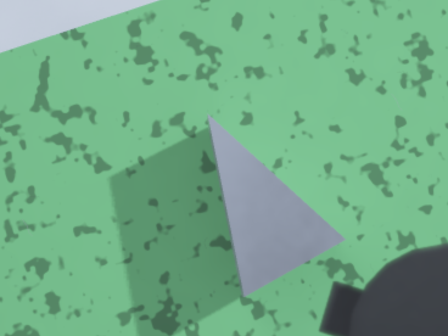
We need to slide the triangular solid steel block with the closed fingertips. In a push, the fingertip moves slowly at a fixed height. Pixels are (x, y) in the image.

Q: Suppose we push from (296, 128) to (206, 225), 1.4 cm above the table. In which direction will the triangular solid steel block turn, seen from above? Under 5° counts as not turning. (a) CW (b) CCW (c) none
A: b
